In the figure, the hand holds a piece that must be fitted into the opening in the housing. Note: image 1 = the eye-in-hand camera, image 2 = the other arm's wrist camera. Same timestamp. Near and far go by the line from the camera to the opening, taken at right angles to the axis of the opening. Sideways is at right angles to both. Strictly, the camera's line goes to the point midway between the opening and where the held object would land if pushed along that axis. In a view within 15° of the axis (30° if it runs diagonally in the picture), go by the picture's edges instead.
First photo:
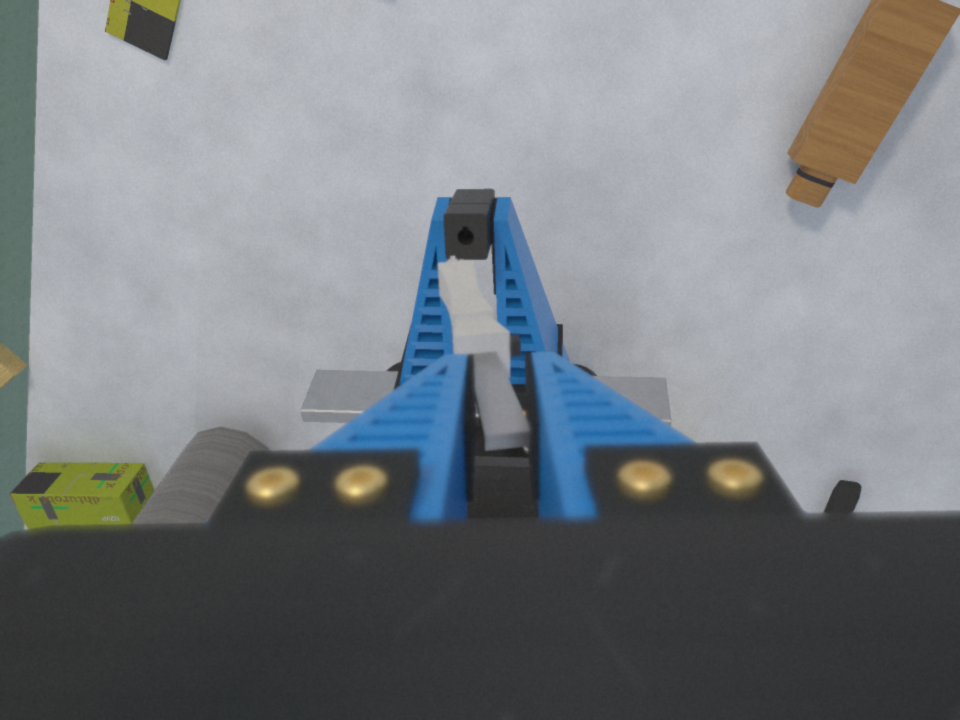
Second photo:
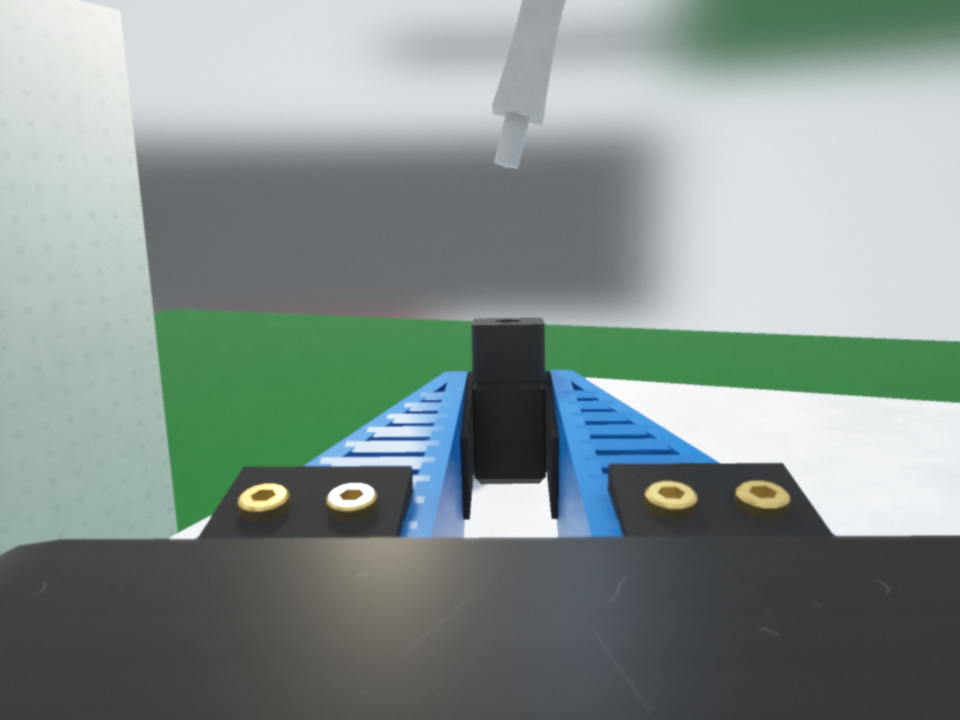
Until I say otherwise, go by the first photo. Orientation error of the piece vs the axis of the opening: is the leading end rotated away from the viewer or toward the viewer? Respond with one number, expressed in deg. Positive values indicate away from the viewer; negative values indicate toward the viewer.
+5.4
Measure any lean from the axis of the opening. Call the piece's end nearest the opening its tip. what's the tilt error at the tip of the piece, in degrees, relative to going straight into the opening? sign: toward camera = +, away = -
-5.4°
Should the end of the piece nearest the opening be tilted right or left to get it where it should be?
right
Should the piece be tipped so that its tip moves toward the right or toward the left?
Its tip should move toward the right.
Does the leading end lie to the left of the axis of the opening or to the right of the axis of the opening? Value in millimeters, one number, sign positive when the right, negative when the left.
-0.4
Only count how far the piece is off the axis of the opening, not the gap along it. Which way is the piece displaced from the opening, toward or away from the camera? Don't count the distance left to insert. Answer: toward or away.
toward
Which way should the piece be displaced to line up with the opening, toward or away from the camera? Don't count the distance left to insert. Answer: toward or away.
away
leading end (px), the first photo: [452, 265]
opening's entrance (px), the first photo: [465, 237]
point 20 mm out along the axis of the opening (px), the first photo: [456, 262]
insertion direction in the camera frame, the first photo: [0.10, -0.46, 0.88]
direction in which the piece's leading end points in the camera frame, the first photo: [-0.14, -0.45, 0.88]
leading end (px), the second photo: [506, 165]
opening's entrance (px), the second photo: [508, 321]
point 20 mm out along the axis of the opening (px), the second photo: [506, 198]
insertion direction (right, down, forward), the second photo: [0.02, 0.99, 0.13]
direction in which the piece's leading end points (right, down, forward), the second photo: [-0.23, 0.96, 0.14]
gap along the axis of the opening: 25.4 mm
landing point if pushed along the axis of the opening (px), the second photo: [508, 320]
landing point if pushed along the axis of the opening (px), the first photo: [465, 232]
